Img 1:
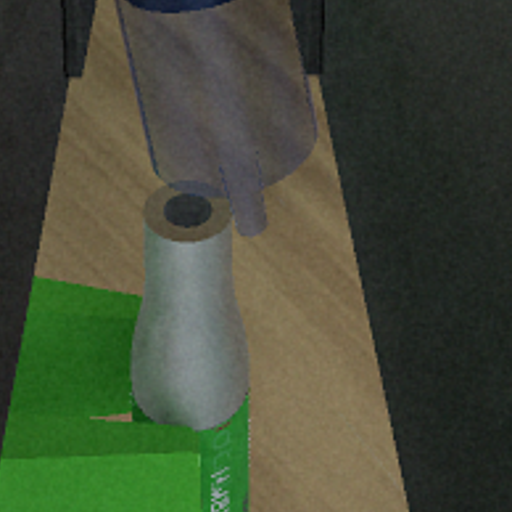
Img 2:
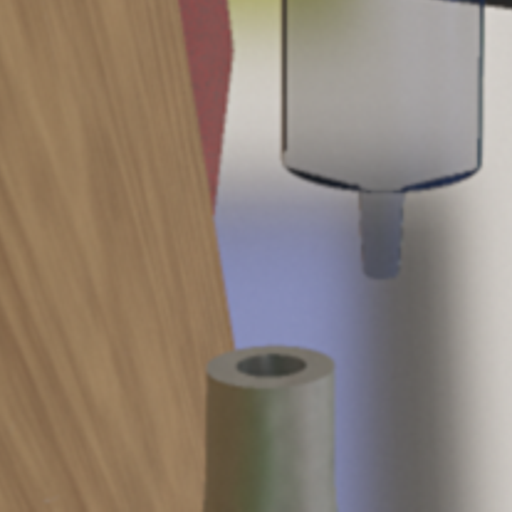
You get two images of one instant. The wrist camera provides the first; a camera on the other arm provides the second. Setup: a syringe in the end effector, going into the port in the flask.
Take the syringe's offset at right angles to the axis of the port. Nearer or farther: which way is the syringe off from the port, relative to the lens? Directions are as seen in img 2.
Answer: Farther
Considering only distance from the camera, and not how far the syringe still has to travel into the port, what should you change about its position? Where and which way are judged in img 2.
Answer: Move it closer to the camera
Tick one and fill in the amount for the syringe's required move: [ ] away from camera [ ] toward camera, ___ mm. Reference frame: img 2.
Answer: Toward camera, 9 mm
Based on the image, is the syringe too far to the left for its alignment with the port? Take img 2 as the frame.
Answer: No
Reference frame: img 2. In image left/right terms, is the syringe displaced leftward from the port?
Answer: No
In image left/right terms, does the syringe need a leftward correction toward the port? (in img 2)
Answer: Yes
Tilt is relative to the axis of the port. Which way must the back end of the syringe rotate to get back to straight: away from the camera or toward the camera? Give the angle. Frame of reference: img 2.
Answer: Away from the camera, 11°
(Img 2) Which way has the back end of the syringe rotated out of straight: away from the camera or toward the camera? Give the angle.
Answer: Toward the camera, 11°
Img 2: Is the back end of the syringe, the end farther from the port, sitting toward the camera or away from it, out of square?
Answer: Toward the camera
